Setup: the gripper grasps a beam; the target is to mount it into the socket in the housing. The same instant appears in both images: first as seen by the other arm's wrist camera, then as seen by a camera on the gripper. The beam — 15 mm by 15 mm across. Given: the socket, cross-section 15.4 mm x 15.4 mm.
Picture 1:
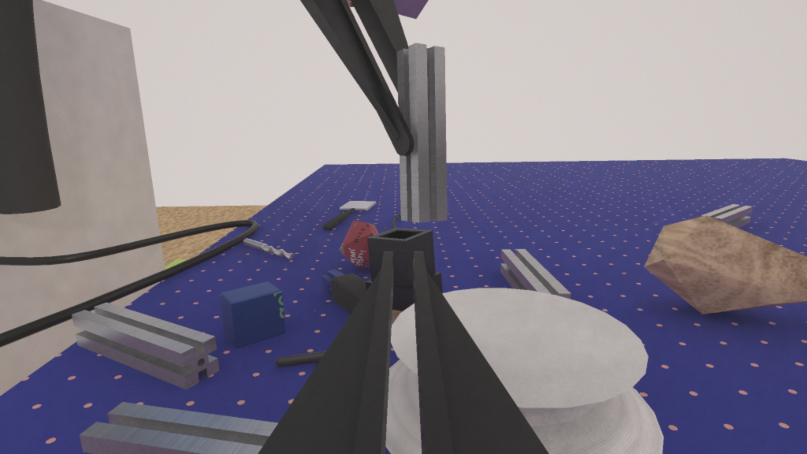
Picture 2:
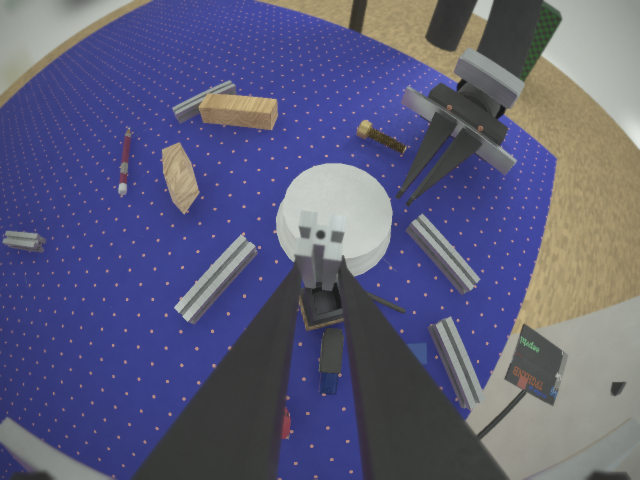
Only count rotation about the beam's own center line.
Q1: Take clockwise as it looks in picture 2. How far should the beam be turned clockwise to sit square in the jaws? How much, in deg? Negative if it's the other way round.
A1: -8
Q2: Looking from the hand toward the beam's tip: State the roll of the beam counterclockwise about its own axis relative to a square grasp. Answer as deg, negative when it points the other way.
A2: -8
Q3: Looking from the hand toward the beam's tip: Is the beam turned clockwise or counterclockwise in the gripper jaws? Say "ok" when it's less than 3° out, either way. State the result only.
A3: Clockwise
